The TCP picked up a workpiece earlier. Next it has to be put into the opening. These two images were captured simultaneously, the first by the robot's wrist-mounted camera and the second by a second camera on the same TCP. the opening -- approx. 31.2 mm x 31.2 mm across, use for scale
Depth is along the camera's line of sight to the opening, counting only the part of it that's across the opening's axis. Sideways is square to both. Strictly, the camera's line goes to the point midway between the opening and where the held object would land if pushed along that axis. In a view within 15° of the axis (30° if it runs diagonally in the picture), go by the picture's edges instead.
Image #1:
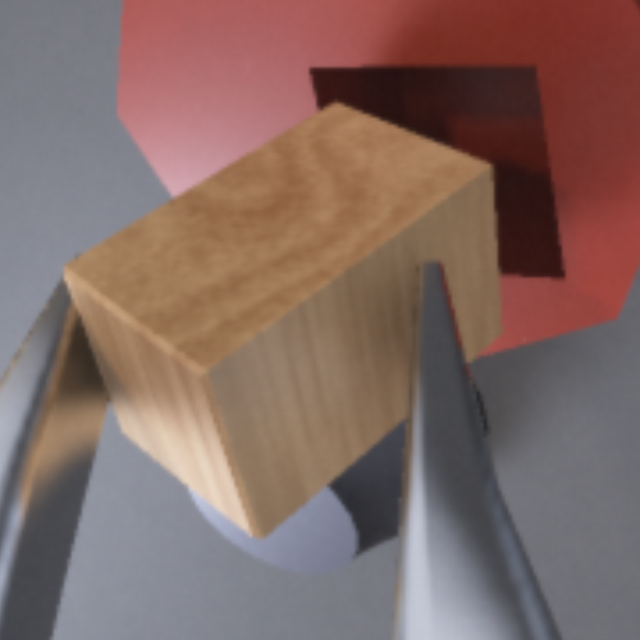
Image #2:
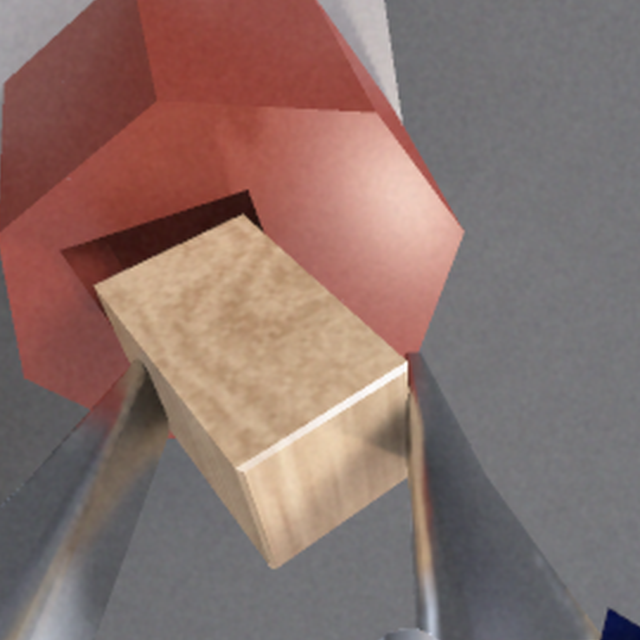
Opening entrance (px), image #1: [437, 174]
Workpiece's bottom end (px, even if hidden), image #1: [421, 215]
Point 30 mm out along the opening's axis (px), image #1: [342, 310]
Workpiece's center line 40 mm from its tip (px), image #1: [176, 392]
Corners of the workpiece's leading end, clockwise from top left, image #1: [343, 105], [491, 165], [501, 324], [365, 256]
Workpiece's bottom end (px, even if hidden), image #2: [190, 306]
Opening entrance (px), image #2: [189, 286]
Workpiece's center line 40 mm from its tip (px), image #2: [326, 459]
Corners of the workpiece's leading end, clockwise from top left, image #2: [97, 284], [238, 217], [264, 324], [145, 389]
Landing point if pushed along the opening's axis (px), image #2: [184, 278]
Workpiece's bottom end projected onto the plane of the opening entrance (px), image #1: [440, 187]

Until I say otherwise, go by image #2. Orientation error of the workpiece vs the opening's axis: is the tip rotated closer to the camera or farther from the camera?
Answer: Farther

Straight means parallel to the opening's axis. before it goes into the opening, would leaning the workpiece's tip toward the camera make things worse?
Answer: no

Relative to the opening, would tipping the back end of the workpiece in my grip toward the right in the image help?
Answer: No

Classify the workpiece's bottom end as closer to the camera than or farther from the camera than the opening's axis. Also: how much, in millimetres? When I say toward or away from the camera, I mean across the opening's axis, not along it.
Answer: Closer, 1.9 mm

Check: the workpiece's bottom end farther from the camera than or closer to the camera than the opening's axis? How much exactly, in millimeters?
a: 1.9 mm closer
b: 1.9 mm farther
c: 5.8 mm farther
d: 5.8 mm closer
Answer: a

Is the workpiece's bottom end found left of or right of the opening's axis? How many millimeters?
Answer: Left, 0.5 mm

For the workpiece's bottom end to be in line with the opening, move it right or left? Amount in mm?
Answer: Right, 0.5 mm

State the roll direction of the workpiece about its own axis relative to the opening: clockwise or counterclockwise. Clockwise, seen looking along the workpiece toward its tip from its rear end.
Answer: Clockwise

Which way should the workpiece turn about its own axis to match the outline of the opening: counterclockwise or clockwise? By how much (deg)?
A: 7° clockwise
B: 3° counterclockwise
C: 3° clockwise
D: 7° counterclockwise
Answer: D

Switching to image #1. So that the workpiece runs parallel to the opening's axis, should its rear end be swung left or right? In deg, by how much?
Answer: Right, 16°

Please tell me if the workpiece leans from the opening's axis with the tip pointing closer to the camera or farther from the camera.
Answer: Closer

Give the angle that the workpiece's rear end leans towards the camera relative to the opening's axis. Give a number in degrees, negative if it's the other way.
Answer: -14
